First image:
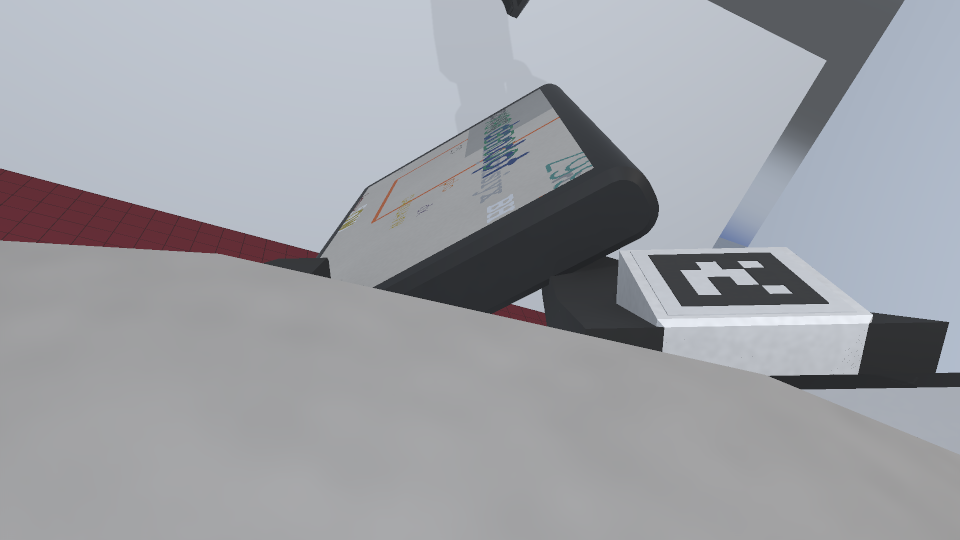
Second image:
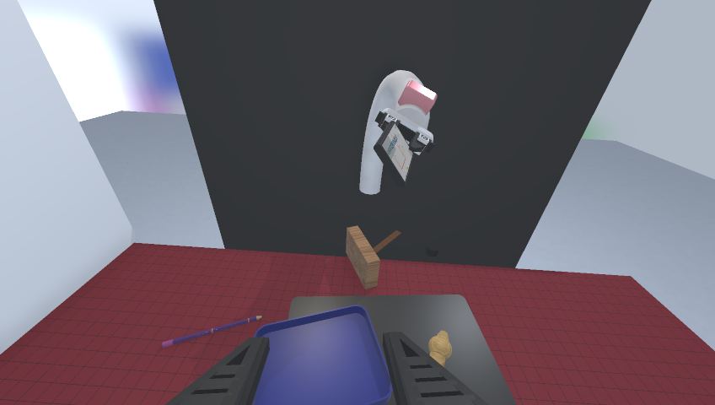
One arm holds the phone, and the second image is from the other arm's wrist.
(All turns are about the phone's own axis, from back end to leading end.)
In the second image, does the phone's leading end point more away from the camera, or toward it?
Toward
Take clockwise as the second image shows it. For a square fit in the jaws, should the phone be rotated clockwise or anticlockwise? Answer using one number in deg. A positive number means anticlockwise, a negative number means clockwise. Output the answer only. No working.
28
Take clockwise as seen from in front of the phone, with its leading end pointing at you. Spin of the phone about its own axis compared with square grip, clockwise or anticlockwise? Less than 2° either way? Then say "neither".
Clockwise
